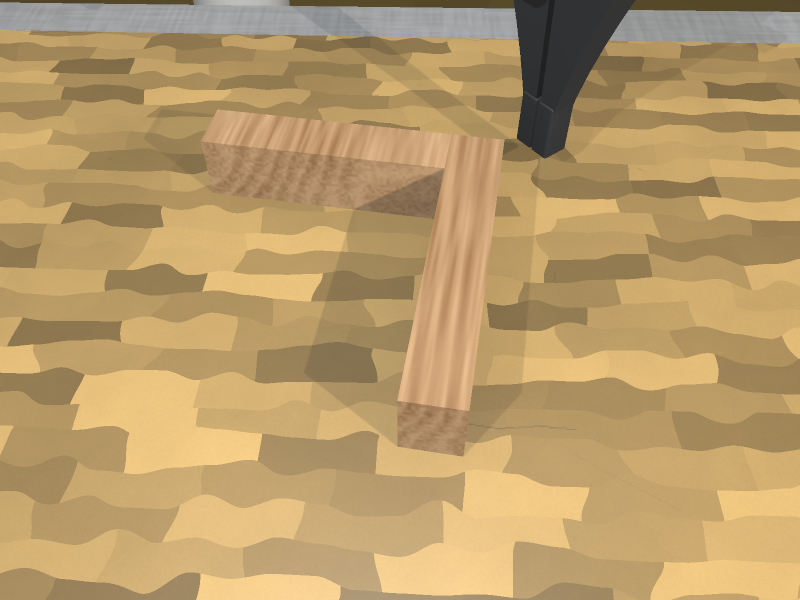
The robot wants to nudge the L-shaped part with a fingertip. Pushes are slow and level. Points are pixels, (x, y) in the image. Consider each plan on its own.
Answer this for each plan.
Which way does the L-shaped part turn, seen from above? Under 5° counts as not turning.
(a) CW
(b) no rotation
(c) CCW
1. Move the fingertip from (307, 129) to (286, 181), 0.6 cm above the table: c
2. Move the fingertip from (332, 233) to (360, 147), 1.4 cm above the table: a
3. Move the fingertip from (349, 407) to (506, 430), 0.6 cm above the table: c
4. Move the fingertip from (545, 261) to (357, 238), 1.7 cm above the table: a
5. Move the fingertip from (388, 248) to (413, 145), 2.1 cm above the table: b
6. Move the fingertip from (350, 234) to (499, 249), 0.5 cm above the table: b
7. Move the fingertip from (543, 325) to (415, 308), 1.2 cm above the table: a
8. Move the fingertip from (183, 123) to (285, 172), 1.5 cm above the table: b
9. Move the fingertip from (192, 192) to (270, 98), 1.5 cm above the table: a
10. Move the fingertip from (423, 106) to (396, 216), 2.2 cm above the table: b
